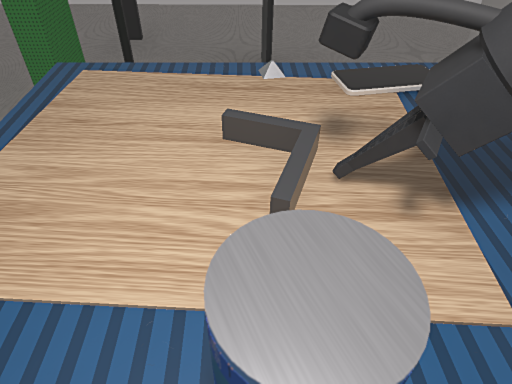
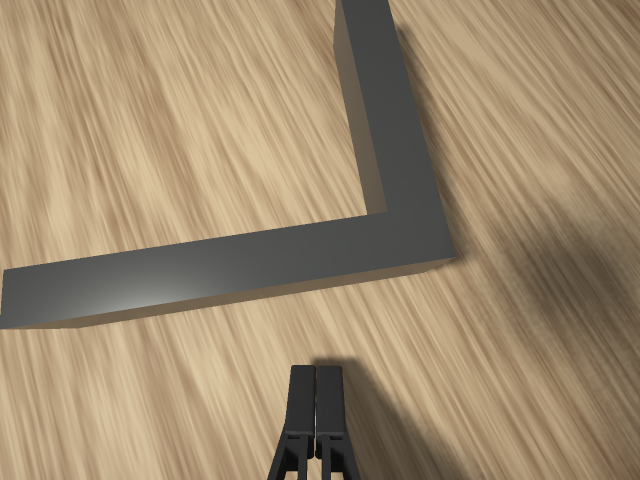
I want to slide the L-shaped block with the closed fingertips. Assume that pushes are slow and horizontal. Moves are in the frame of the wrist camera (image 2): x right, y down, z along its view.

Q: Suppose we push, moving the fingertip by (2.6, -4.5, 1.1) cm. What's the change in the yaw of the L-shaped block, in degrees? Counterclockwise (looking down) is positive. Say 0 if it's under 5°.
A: 12

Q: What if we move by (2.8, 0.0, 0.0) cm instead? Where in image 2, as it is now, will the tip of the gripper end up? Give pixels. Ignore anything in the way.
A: (409, 376)
